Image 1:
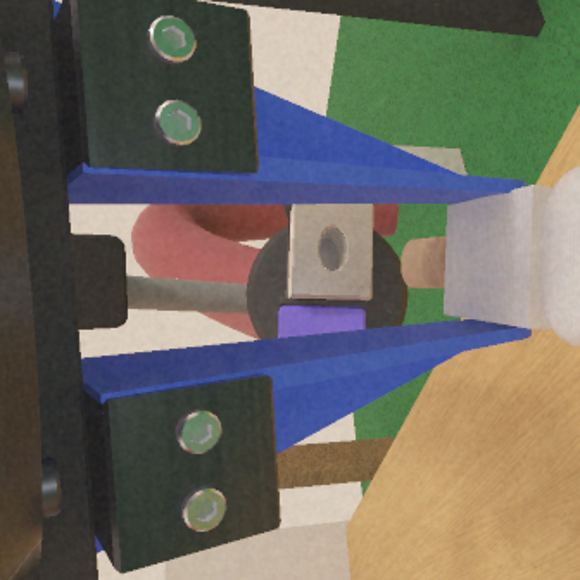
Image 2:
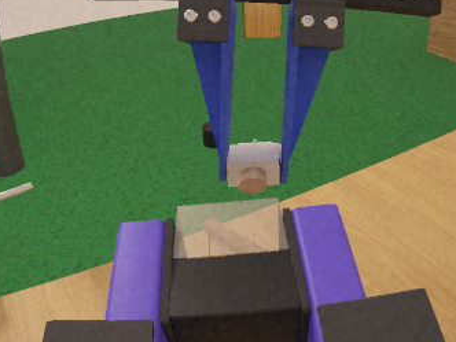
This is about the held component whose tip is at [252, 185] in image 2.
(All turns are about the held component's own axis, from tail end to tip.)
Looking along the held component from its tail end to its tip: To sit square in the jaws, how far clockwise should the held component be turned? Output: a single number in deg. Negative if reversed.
-6

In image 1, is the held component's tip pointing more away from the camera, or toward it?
Away

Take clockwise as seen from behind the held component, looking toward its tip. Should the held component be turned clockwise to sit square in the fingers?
No
